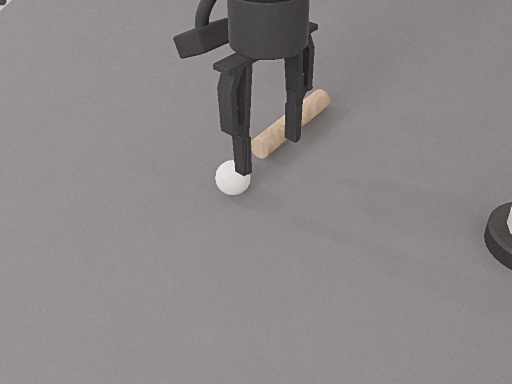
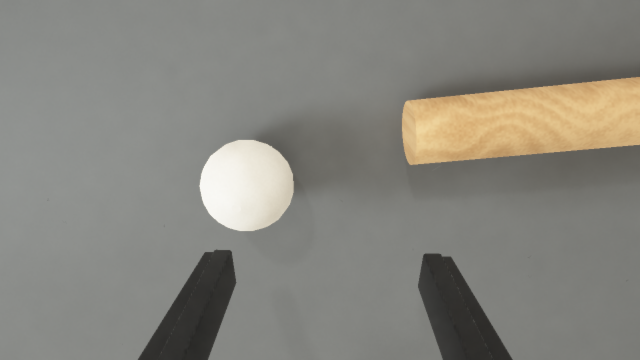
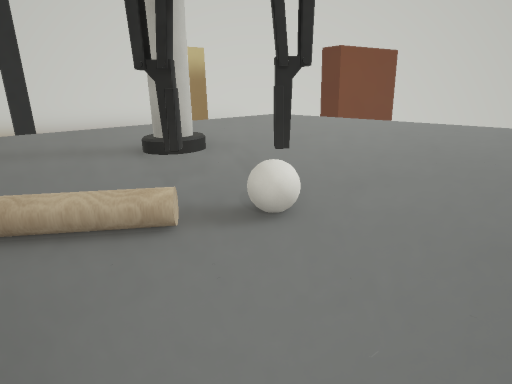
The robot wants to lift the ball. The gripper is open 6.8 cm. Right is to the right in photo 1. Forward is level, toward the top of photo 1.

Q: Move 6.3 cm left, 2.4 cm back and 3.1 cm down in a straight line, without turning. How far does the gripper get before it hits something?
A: About 5.9 cm
